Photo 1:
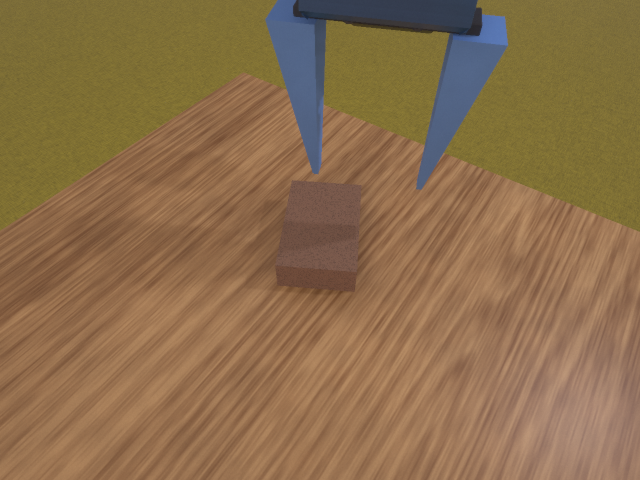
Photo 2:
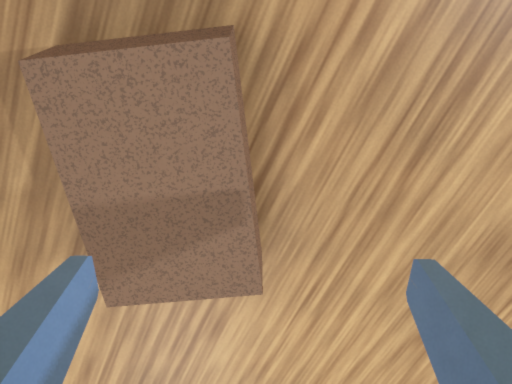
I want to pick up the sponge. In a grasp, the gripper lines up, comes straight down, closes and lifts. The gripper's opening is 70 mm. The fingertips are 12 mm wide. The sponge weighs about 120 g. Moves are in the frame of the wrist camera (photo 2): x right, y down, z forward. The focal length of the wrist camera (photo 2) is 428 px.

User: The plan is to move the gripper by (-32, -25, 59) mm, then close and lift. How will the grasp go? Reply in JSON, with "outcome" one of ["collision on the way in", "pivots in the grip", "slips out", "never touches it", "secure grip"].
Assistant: {"outcome": "secure grip"}

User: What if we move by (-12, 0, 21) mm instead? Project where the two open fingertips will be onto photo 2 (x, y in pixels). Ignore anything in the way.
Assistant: (81, 258) and (339, 261)

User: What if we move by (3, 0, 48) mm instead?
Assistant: (158, 245) and (367, 247)

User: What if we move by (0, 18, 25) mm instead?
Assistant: (128, 321) and (377, 323)

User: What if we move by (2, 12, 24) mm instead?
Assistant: (135, 299) and (386, 302)

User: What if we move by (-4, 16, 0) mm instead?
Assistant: (79, 343) and (393, 346)
